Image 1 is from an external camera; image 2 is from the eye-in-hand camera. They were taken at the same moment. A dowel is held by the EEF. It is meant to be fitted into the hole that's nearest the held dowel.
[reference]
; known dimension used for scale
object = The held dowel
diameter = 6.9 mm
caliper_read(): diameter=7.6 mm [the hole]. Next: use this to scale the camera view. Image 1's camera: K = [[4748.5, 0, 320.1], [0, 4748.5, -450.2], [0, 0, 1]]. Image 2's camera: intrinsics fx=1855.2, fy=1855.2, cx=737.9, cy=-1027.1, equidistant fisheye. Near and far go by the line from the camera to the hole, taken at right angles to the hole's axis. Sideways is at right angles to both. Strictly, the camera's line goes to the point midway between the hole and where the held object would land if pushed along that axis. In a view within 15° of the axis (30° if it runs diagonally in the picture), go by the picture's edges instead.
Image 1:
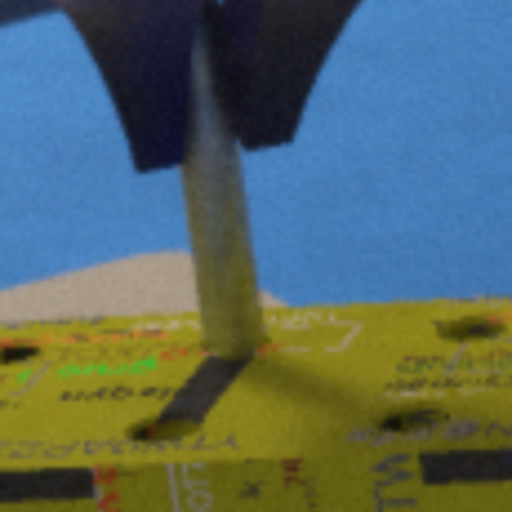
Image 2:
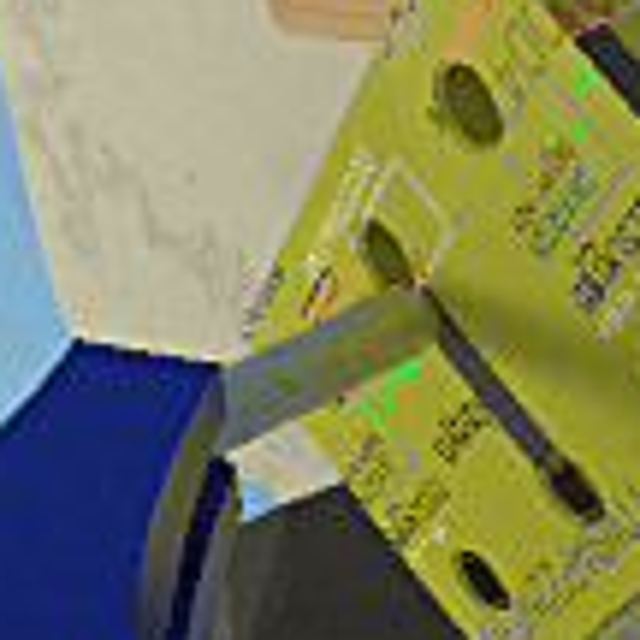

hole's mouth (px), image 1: (238, 340)
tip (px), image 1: (237, 358)
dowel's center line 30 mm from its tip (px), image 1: (201, 103)
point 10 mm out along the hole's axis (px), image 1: (225, 255)
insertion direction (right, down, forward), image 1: [0.14, 0.98, 0.15]
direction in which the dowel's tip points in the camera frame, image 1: [0.13, 0.97, 0.20]
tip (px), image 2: (429, 306)
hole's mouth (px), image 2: (383, 258)
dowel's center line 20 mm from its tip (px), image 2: (250, 397)
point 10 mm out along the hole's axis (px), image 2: (292, 296)
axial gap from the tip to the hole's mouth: 0.2 mm
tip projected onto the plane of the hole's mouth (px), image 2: (431, 305)
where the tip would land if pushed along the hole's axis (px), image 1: (237, 359)

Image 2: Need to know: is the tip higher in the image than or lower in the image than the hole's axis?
lower

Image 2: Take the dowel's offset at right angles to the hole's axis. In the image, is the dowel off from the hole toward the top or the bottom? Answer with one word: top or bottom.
bottom

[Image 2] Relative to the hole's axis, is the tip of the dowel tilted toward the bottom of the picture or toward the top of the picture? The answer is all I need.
up

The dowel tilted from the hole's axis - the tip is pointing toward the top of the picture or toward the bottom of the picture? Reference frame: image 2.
up

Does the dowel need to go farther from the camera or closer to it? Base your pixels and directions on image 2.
Farther from the camera, by 3.8 mm.

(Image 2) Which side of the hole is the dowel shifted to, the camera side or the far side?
The camera side, 3.8 mm.
